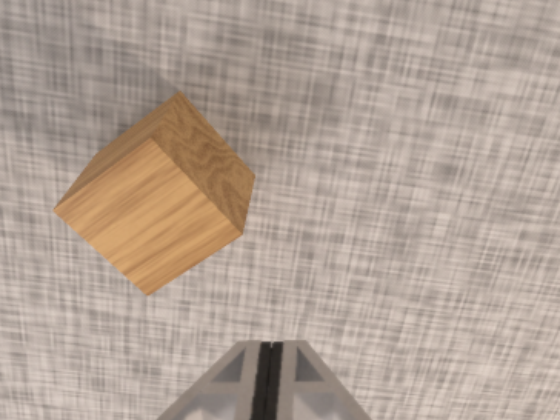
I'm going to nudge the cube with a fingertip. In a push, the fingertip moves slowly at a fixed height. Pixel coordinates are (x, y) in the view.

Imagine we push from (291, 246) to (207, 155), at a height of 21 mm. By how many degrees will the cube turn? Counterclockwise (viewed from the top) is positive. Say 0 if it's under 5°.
41
